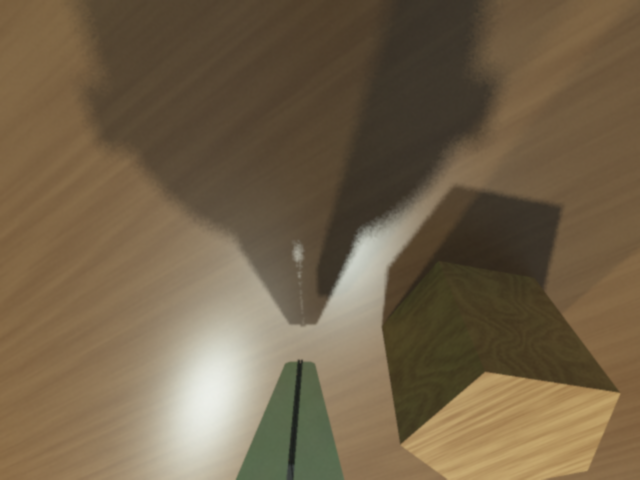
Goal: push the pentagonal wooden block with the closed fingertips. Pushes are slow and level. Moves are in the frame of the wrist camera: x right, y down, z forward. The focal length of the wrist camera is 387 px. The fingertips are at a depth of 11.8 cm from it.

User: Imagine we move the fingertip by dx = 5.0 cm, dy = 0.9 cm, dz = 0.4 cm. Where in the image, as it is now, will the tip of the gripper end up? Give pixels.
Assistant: [461, 393]

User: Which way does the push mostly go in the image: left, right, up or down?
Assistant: right

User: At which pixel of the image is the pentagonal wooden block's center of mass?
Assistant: [481, 370]

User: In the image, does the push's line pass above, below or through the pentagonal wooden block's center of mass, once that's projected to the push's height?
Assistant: Below it

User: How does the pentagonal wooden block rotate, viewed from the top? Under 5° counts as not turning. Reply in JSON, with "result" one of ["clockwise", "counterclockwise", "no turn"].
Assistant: {"result": "counterclockwise"}

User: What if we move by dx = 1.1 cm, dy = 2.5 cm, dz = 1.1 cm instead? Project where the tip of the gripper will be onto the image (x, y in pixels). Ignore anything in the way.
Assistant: [335, 432]

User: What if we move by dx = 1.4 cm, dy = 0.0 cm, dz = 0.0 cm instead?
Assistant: [347, 369]

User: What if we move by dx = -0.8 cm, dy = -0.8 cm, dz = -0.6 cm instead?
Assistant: [270, 347]
